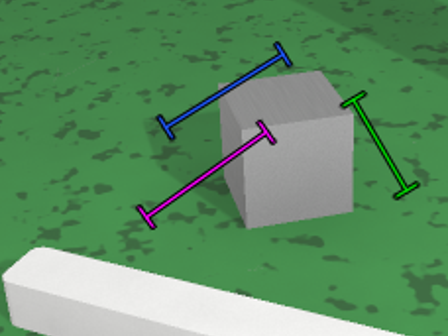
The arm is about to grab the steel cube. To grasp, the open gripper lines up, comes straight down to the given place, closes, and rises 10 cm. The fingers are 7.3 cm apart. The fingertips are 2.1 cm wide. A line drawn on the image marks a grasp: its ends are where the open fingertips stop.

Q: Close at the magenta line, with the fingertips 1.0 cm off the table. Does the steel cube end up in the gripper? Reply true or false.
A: false
